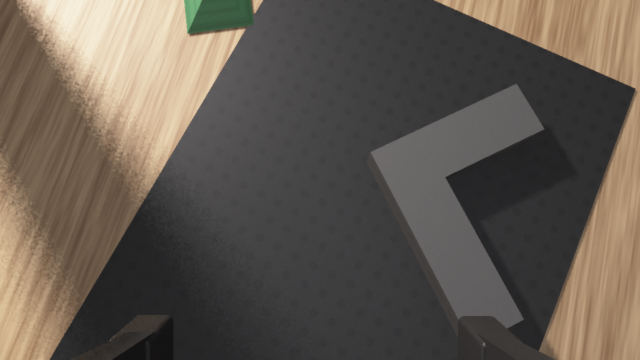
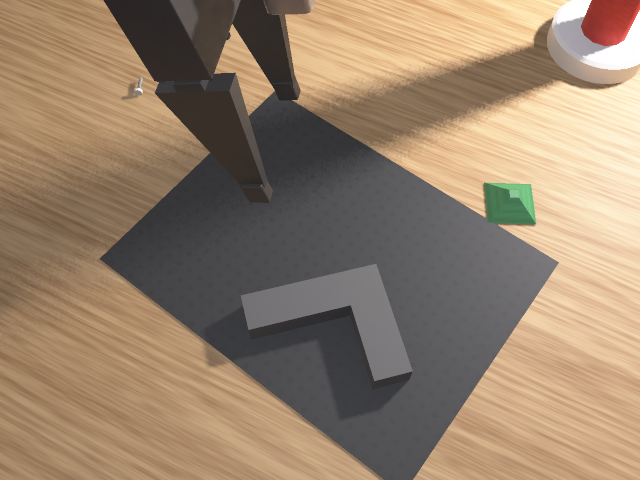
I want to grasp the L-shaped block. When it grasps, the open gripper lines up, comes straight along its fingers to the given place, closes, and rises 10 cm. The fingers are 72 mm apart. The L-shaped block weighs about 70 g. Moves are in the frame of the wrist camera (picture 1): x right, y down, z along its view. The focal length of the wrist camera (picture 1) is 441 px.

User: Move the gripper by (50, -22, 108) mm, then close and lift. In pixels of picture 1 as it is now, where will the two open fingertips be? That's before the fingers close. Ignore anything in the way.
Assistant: (346, 217) and (490, 218)

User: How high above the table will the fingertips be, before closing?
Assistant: 7 mm

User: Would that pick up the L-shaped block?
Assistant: Yes
